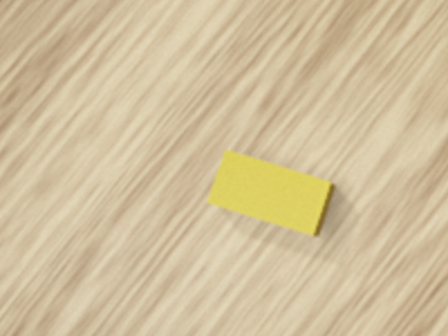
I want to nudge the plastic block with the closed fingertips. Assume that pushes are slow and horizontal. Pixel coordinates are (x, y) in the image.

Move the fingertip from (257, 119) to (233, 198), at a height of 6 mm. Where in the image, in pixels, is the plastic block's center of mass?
(273, 193)

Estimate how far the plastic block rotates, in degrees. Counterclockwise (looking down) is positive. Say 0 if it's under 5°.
49
